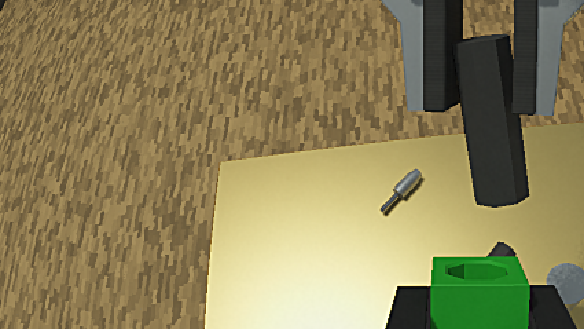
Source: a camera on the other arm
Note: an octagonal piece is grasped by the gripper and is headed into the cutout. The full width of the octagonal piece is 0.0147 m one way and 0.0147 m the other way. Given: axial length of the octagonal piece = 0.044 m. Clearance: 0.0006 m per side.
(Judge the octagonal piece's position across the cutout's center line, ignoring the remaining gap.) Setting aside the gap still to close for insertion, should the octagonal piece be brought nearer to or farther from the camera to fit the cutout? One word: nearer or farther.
nearer
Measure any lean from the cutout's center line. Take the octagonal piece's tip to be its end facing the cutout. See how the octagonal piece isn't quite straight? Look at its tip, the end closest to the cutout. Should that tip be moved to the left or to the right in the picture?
Left
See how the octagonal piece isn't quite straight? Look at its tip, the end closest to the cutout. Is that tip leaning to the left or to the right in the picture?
Right
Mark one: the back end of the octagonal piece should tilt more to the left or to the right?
right
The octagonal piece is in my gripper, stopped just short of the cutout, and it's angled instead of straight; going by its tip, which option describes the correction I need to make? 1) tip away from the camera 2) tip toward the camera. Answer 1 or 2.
2
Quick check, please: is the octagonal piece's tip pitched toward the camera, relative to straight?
No
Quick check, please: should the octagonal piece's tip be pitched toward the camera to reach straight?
Yes
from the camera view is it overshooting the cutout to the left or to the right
to the right
